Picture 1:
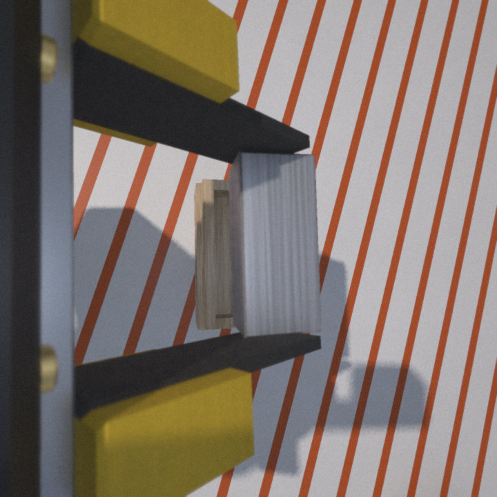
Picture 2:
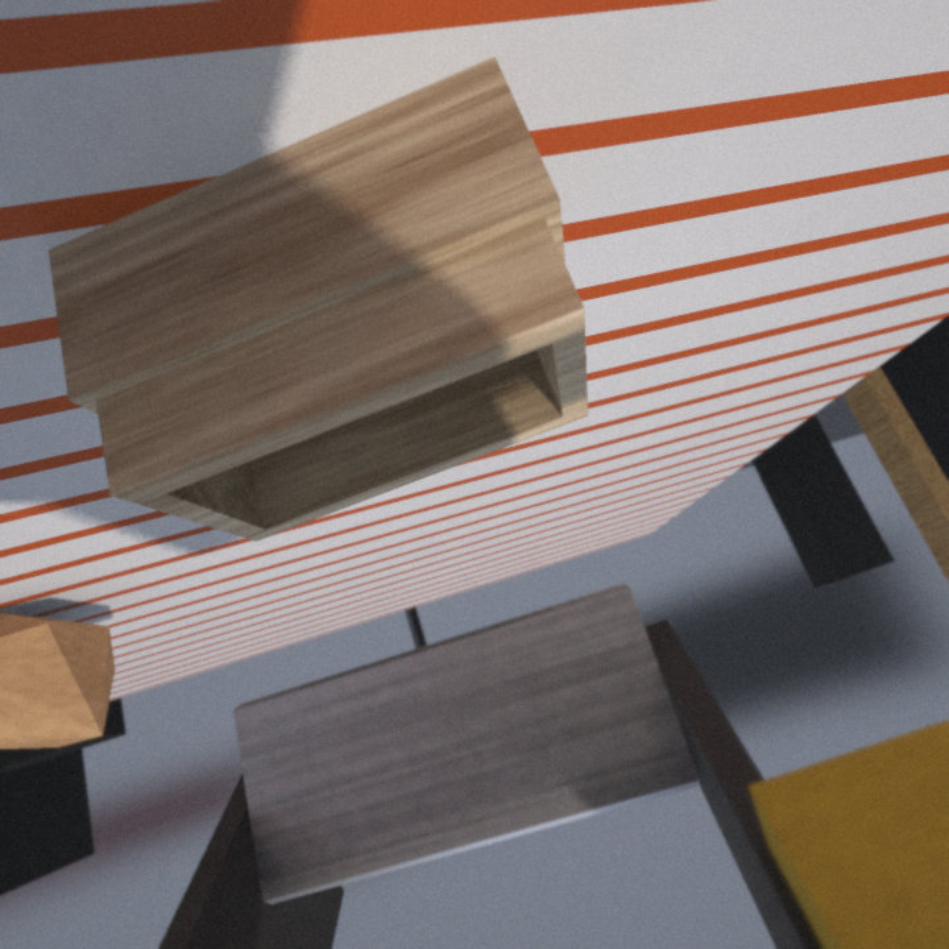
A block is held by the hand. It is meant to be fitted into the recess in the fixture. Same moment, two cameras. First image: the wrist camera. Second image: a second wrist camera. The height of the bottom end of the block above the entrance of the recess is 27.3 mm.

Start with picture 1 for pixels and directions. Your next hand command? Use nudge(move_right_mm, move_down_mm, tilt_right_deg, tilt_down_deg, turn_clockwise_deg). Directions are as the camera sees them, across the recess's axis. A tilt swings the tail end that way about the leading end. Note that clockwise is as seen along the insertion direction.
nudge(-0.4, 0.0, 0, -2, 1)
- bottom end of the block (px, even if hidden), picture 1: (262, 247)
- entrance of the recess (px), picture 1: (244, 252)
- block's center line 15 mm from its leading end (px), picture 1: (275, 244)
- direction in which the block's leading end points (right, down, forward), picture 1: [-0.21, 0.03, 0.98]
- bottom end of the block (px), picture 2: (445, 646)
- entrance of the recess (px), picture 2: (386, 451)
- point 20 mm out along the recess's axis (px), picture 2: (428, 590)
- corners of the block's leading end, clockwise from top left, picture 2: (239, 704), (622, 583), (619, 597), (314, 692)
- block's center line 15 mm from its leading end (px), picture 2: (479, 772)
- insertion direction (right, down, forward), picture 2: [-0.31, -0.90, 0.30]
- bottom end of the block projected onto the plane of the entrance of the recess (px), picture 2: (387, 451)
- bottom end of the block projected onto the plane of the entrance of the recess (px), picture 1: (245, 252)
